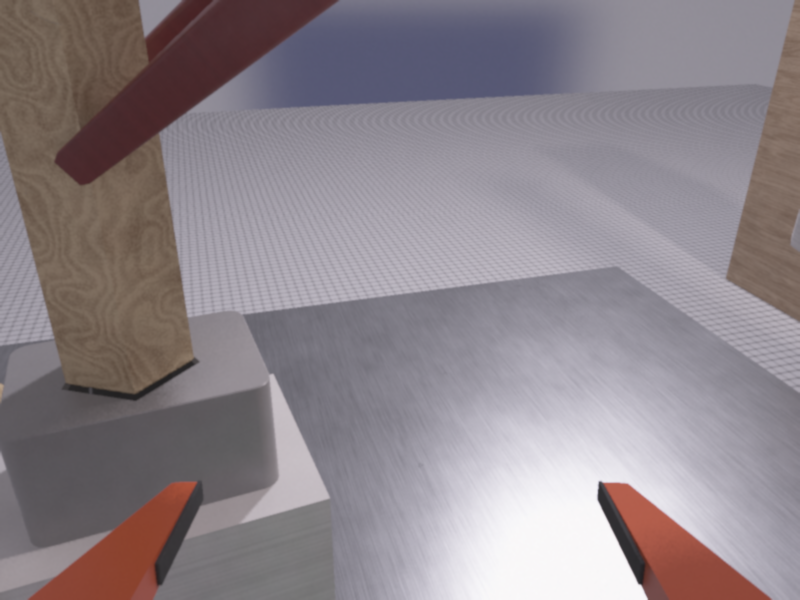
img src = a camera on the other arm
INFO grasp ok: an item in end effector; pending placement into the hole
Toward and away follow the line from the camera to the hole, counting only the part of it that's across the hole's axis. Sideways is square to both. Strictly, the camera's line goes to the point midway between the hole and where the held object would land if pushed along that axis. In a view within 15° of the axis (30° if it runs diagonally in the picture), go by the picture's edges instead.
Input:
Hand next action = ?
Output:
It's lined up and straight, so push it straight in.

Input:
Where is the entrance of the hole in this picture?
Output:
[131, 364]

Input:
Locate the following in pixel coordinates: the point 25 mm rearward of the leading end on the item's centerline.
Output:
[114, 281]

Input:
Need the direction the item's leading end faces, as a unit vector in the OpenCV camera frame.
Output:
[-0.01, 0.89, 0.45]

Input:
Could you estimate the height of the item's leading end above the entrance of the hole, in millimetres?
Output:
0.2

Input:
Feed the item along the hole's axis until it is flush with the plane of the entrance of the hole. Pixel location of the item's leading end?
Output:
[131, 364]
